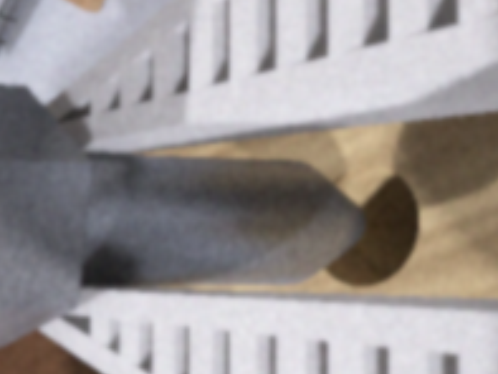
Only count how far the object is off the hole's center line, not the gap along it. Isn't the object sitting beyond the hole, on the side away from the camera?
No

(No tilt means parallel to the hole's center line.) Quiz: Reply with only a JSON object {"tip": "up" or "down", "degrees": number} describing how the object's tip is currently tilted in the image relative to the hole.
{"tip": "up", "degrees": 3.8}

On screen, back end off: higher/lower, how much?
Lower, 3.8°

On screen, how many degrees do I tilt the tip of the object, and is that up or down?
3.8°, down
